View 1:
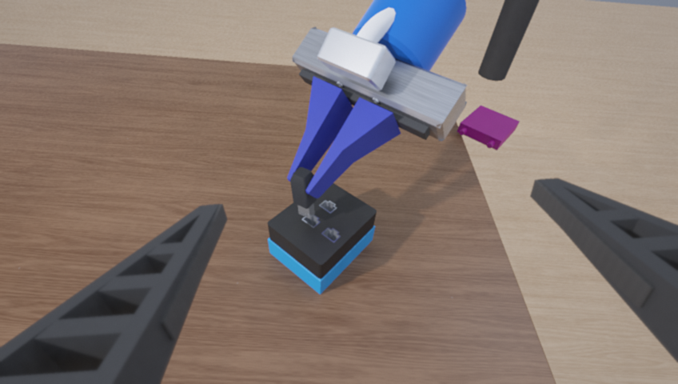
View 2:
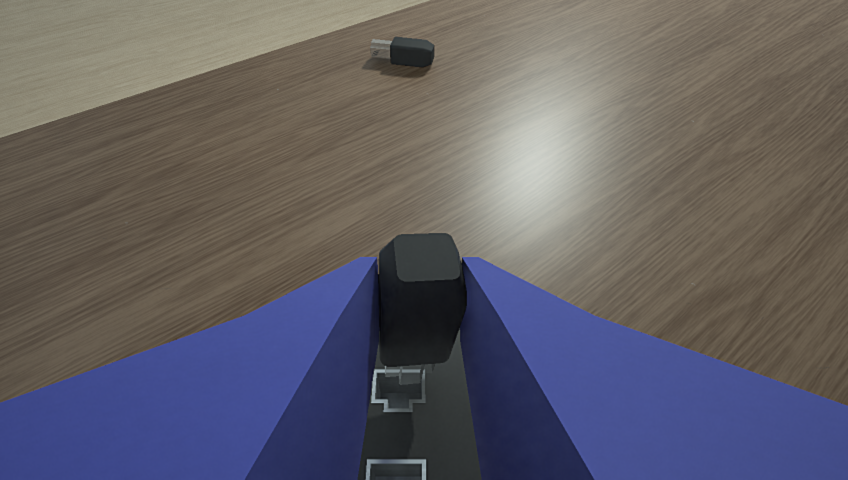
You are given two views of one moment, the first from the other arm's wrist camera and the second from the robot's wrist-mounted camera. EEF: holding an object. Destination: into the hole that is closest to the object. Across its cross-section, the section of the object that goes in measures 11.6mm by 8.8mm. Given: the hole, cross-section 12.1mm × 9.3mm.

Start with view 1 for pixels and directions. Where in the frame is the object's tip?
(306, 214)
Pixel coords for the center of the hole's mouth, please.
(311, 220)
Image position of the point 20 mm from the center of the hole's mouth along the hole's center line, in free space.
(311, 204)
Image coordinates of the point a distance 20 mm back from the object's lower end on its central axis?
(304, 196)
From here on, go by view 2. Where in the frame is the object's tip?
(407, 362)
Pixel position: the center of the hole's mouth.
(398, 385)
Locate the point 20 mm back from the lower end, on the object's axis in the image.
(414, 324)
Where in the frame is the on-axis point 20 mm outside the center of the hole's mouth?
(395, 353)
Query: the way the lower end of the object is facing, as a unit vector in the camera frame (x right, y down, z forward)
[-0.09, 0.64, 0.76]
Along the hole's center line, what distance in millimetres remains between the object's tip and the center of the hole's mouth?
9 mm
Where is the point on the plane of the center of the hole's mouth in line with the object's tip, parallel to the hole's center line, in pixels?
(408, 376)
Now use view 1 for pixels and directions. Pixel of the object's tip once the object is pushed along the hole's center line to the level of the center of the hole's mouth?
(306, 220)
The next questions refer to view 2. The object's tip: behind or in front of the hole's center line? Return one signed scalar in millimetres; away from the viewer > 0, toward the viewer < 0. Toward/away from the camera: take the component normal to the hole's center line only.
2
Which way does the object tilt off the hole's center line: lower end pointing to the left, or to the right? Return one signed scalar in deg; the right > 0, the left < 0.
-5
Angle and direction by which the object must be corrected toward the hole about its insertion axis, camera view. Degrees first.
7° clockwise
